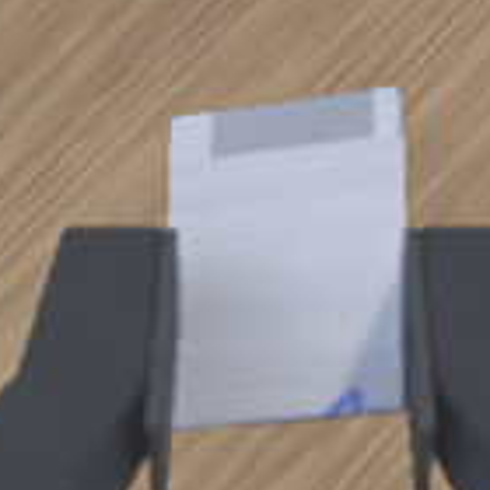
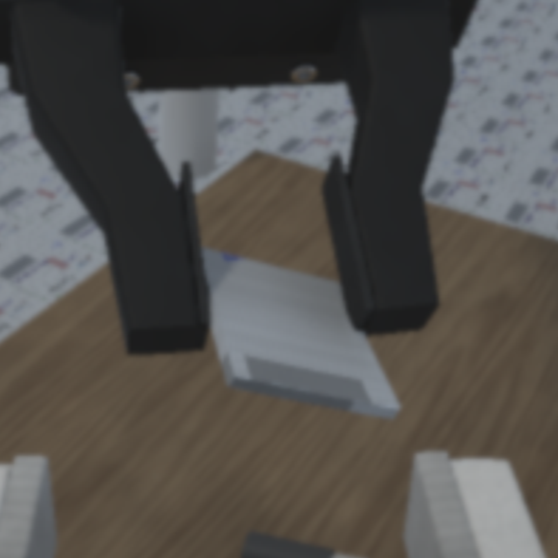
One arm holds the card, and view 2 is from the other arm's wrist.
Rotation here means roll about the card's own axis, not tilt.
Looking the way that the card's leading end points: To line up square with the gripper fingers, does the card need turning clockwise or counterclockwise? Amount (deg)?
20.7° clockwise
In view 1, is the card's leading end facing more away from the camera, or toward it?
away
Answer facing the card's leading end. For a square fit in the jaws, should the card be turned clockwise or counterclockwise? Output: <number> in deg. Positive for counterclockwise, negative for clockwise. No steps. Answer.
20.7
